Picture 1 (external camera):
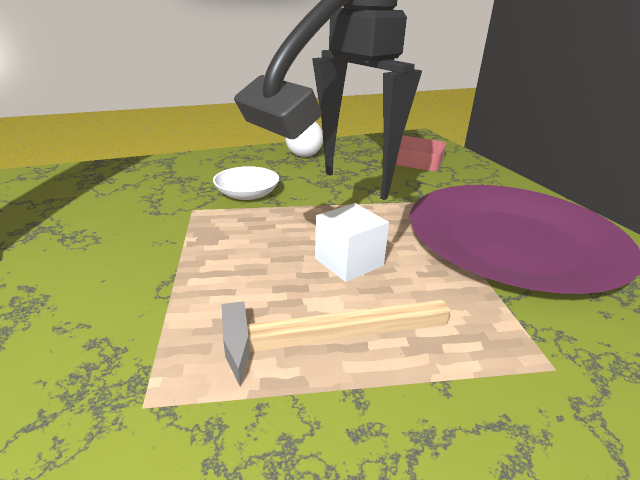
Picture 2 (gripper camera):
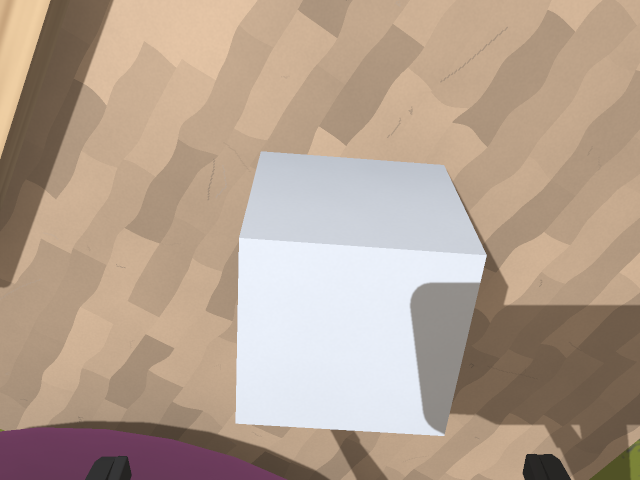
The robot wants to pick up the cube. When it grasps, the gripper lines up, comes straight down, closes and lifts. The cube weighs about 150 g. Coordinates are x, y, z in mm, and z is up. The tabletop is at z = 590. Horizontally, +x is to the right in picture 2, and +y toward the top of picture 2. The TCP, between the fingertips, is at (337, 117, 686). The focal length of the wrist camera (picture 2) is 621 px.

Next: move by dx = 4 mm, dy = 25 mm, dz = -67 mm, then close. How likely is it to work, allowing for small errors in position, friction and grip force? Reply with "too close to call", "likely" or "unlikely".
too close to call
